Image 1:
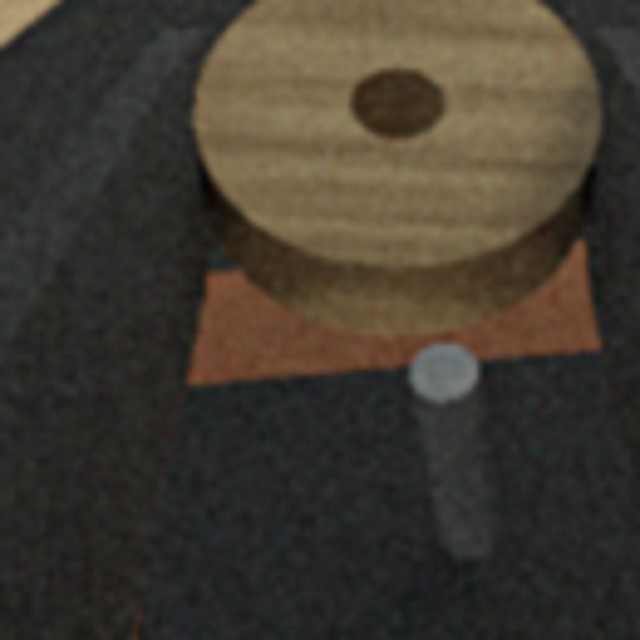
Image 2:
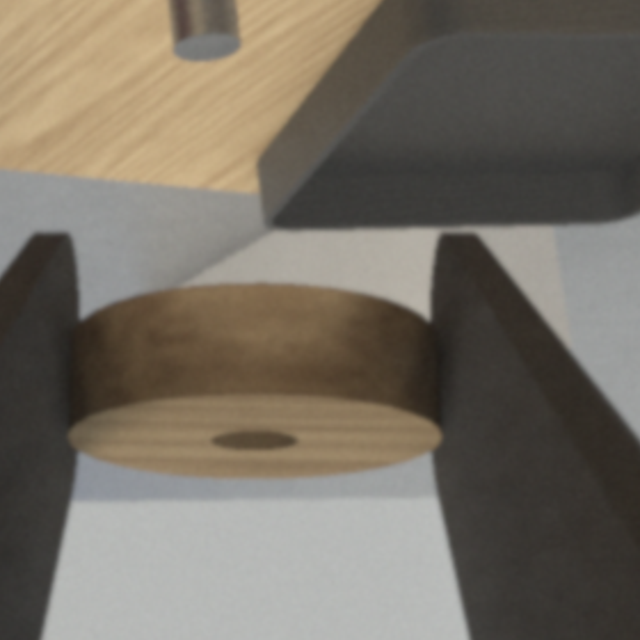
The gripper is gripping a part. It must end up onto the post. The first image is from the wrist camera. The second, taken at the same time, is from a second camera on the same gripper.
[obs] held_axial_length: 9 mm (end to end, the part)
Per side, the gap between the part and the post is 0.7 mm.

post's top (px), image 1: (444, 372)
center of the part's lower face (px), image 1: (397, 176)
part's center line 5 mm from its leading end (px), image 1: (397, 138)
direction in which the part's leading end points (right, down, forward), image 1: [0.00, 0.66, 0.75]
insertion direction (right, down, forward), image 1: [0.11, 0.68, 0.72]
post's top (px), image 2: (207, 48)
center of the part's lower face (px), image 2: (254, 338)
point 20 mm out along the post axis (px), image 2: (230, 252)
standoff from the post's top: 28.2 mm
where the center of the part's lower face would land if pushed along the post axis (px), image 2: (220, 47)
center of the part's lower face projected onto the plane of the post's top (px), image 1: (430, 370)
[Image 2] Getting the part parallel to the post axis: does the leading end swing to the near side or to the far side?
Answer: near side
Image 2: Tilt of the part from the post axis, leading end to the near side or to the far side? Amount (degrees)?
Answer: 2° to the far side
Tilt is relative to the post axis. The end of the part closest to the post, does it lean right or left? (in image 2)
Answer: It leans right.
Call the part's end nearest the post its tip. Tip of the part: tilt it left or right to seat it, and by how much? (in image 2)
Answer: Left by 6°
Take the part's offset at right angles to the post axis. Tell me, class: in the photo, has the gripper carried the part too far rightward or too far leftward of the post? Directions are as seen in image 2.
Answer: It has carried it too far rightward.
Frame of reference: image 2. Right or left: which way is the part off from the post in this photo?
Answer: It's off to the right.
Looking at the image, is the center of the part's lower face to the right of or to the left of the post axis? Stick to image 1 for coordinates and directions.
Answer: left
